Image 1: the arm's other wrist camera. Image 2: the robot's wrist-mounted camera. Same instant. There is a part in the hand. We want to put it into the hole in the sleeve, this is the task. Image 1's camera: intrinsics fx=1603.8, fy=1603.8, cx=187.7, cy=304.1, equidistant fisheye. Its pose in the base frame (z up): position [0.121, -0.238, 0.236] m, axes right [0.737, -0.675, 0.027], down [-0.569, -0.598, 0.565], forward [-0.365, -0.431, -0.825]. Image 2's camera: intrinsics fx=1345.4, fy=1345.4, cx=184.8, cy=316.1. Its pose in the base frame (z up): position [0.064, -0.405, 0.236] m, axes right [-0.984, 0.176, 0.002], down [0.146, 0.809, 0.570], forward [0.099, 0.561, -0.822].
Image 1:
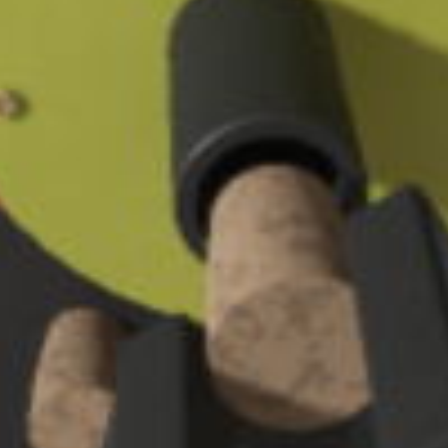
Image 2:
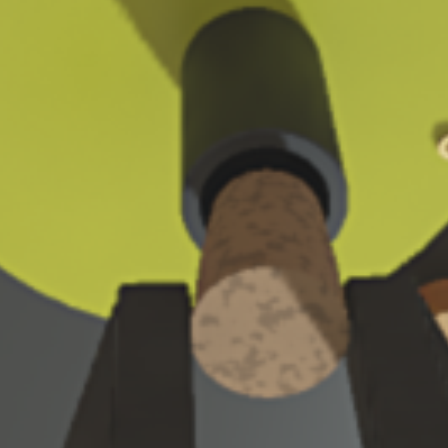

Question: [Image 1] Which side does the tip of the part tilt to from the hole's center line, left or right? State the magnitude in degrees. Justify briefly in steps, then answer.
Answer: Tip at [274, 220]
20 mm back along its center line: [295, 321]
If it were straight, that would be at [288, 324]
The difference has a component of 7.0 px right
At about 9.95 px/mm, that's 7.0 / 9.95 = 0.7 mm
Its rear end leans asin(0.7 / 20) = 2° that way, so its tip points left
Answer: 2° left
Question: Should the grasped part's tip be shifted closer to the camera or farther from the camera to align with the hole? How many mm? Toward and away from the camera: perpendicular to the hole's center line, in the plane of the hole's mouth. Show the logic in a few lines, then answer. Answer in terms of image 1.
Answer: Image 1: tip at [274, 220], hole at [271, 204]
Image 2: tip at [266, 218], hole at [264, 205]
Let g be the gap along the axis, d the offset away from image 1's camera, and s the offset to the right in image 1
s ≈ 0.0 mm
In image 1 it looks 1.8 mm out along the axis: 0.52 g + 0.86 d = 1.8
In image 2 it looks 1.7 mm out along the axis: 0.5 g - 0.74 d - 0.44 s = 1.7
Solving: g = 3.4 mm, d = 0.0 mm
Answer: 0.0 mm
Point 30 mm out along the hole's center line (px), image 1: [293, 362]
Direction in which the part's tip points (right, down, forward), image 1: [-0.06, -0.55, 0.83]
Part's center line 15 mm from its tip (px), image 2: [268, 281]
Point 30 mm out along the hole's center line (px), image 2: [277, 338]
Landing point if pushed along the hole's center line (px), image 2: [265, 205]
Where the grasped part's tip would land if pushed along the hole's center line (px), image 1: [271, 205]
